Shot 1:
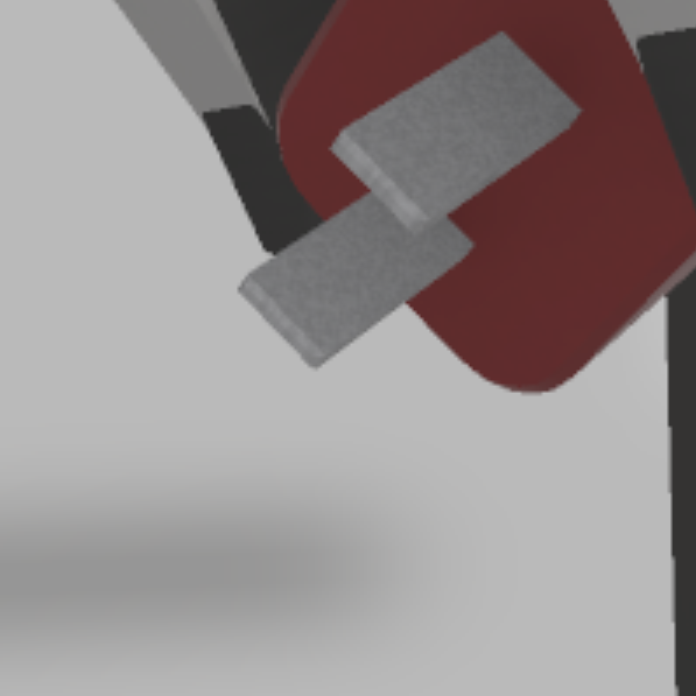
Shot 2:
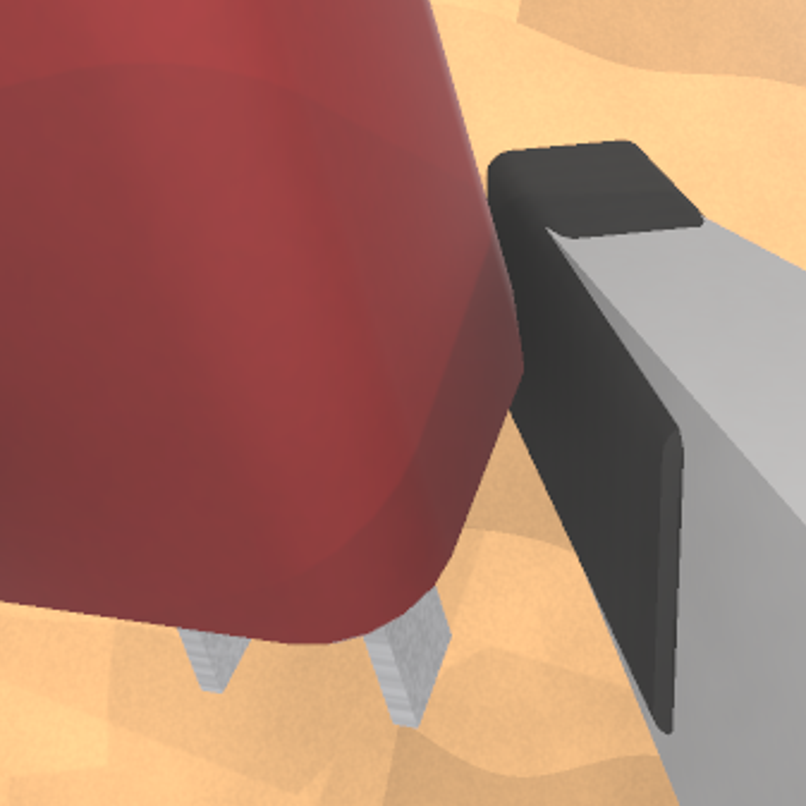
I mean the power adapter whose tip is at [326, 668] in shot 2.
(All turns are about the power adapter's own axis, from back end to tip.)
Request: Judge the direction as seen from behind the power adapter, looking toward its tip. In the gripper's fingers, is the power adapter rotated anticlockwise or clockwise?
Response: Clockwise
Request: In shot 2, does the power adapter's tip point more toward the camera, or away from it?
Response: Away
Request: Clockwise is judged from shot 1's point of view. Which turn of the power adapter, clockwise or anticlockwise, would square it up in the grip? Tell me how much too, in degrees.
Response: Clockwise, 31°
